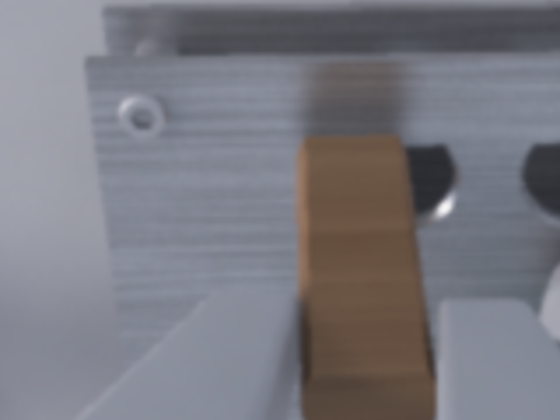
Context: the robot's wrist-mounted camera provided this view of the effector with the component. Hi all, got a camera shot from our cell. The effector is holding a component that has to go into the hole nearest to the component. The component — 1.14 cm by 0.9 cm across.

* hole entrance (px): (396,179)
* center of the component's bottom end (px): (351,163)
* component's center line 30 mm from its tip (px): (365,347)
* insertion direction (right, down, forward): [-0.06, -0.53, 0.84]
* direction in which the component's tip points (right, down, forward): [-0.11, -0.54, 0.84]
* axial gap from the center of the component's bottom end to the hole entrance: 3.6 mm
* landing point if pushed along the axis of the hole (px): (351,145)
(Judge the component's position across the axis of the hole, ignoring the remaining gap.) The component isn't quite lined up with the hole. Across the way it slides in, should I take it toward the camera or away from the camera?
away
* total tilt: 3°
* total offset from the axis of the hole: 6.4 mm
